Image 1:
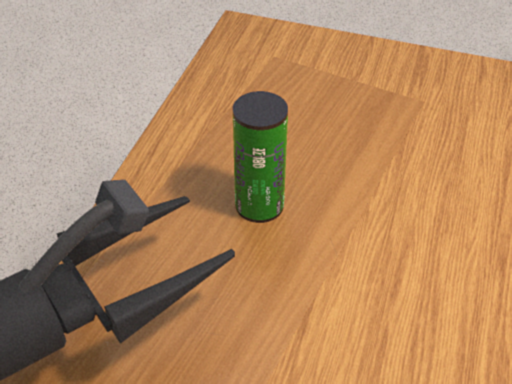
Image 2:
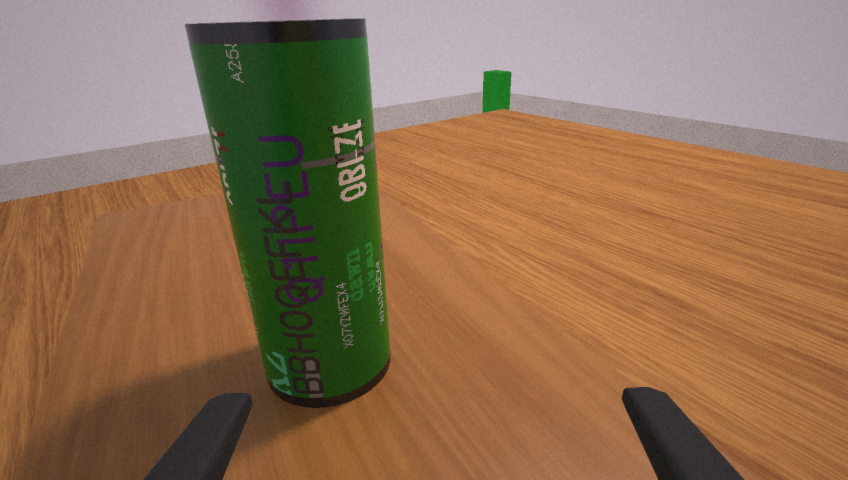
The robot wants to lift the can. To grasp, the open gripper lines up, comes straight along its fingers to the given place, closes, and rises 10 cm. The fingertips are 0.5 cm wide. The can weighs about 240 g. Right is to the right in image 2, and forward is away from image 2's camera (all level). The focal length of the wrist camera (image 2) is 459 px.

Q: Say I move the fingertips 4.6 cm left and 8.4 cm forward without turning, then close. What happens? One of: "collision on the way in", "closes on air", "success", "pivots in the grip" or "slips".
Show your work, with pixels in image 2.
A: Open fingertips: (204, 228) and (404, 224)
Their height above the table: 6.7 cm
Way in: clear.
The fingers overlap it by 2.2 cm from their tips.
Width at the pads: 5.1 cm
Once gripped, the pads press on it about 10° from head-on.
Weight: about 240 g
Center of mass: (308, 220)
The pads can hold that.
Answer: success
